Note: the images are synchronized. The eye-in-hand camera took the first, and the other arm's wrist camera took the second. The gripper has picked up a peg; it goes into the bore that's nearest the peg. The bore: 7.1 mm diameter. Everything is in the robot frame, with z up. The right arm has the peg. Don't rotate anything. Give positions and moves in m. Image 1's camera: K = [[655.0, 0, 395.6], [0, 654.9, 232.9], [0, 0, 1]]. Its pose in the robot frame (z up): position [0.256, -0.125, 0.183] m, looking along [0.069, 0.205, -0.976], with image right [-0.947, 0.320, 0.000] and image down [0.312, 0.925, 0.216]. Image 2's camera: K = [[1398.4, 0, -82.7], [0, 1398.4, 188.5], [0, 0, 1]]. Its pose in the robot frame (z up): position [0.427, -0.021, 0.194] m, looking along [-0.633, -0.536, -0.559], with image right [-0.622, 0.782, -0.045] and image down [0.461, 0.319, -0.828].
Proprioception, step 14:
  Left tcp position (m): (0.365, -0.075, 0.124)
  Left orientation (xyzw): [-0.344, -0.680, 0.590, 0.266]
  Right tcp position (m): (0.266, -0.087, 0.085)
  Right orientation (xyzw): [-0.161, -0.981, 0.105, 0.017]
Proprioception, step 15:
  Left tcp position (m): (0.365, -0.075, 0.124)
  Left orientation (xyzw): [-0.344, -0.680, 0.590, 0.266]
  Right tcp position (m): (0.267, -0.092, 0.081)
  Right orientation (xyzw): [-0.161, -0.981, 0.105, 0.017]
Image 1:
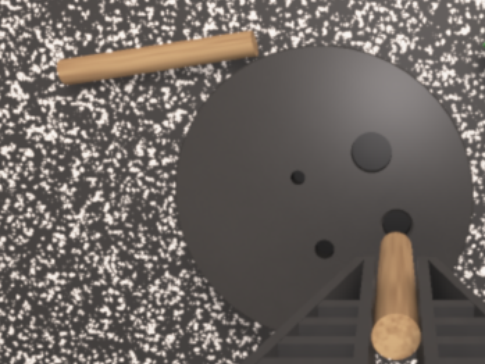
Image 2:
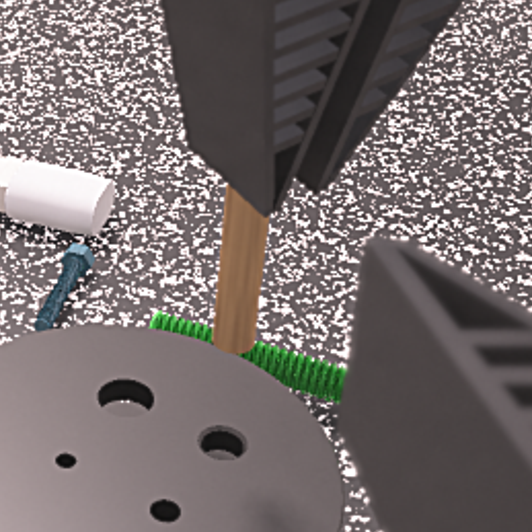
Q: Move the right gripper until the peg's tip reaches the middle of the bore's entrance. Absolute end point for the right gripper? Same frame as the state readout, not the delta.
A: (0.267, -0.092, 0.058)
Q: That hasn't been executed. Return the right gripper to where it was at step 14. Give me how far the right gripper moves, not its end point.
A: (-0.001, 0.005, 0.004)
